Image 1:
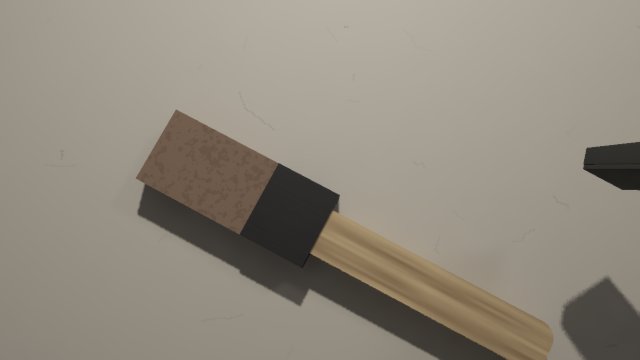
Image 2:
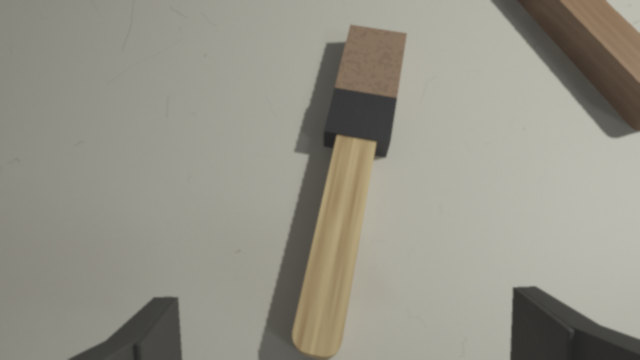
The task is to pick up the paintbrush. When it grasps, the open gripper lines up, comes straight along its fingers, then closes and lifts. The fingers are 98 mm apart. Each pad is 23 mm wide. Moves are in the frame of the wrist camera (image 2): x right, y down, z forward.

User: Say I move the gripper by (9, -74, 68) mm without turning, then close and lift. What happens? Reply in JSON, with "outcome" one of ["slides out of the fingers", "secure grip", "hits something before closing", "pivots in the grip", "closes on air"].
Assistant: {"outcome": "secure grip"}

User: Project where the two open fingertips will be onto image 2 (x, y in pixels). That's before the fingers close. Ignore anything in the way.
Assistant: (251, 117) and (463, 113)
